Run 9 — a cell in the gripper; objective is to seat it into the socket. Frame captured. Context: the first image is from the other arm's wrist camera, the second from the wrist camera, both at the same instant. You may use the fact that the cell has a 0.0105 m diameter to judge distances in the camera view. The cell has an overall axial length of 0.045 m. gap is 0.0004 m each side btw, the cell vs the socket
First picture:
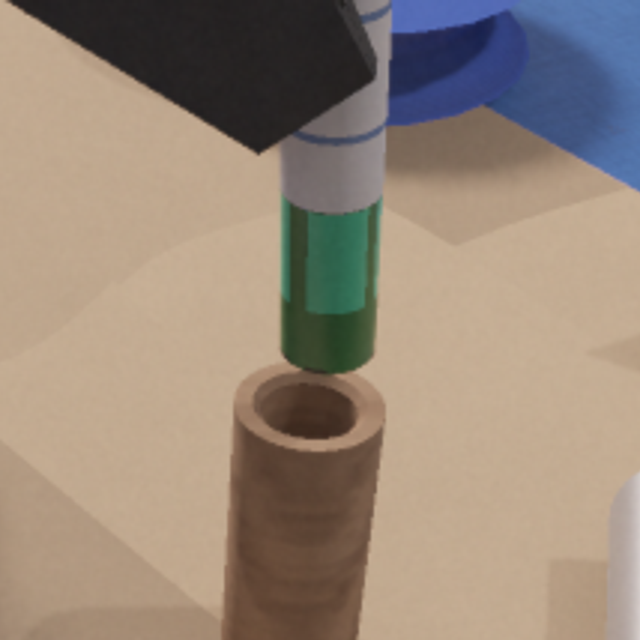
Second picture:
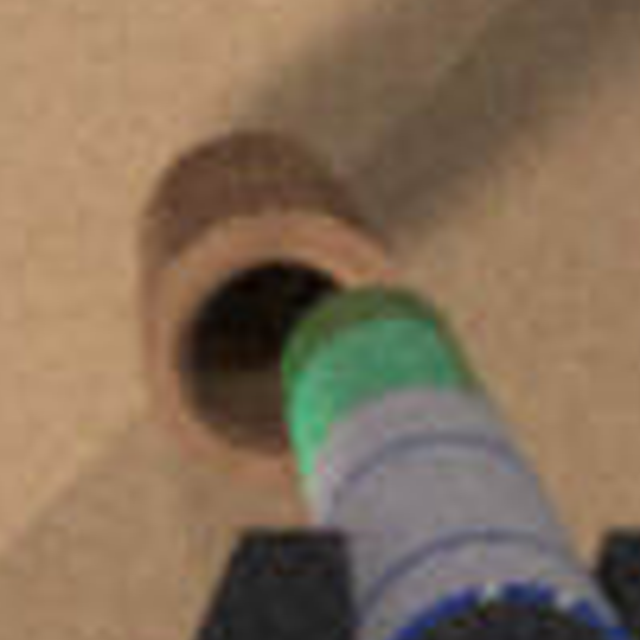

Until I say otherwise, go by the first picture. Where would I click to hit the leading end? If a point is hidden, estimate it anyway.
[327, 350]

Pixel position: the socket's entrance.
[310, 404]

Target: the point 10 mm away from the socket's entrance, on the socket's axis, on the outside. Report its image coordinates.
[316, 330]

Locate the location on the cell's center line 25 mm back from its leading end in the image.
[333, 136]

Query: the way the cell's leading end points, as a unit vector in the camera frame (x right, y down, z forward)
[-0.02, 0.71, 0.71]

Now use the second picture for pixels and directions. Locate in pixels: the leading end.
[373, 371]

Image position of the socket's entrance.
[281, 353]

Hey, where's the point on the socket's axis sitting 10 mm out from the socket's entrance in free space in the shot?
[293, 392]

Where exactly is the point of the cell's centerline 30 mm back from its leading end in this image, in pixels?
[450, 572]

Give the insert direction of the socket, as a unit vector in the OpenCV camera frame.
[0.00, -0.33, 0.94]

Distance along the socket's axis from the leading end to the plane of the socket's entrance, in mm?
10.5 mm

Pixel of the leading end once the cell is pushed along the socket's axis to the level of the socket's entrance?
[354, 331]

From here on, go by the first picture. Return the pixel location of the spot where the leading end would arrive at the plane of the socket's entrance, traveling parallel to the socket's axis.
[319, 428]

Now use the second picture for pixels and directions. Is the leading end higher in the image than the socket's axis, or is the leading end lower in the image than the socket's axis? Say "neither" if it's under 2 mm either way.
neither

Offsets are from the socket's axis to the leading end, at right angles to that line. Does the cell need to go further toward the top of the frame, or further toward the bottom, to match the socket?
Further toward the bottom

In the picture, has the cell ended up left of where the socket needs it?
No

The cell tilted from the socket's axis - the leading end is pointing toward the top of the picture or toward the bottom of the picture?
up

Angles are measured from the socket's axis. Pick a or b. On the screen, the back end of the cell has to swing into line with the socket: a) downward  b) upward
b

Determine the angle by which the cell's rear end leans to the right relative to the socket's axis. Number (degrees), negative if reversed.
0
